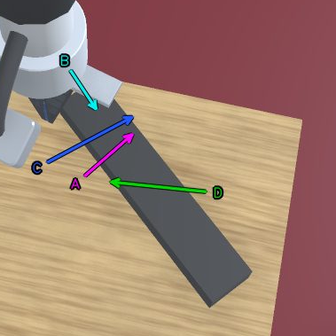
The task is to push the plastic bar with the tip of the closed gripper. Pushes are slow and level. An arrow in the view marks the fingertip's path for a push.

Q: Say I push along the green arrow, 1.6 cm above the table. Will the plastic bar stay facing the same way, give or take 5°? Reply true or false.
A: true
